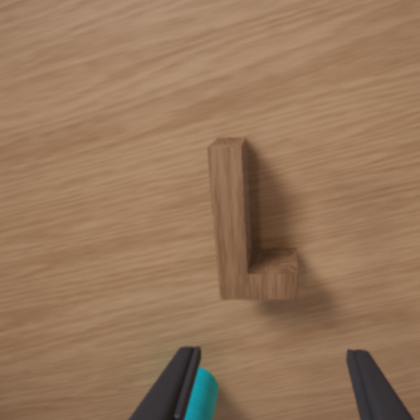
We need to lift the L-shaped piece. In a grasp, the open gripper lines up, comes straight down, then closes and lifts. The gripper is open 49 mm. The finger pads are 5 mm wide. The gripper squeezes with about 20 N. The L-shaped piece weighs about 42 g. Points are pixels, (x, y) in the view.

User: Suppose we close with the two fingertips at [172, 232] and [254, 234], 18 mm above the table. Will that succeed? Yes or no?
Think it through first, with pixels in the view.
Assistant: Way in: clear.
The fingers overlap it by 17 mm from their tips.
Width at the pads: 16 mm
Once gripped, the pads press on it head-on.
Weight: about 42 g
Center of mass: [243, 232], 6 mm horizontally from the middle of where it's gripped
The pads can hold that.
Answer: Yes
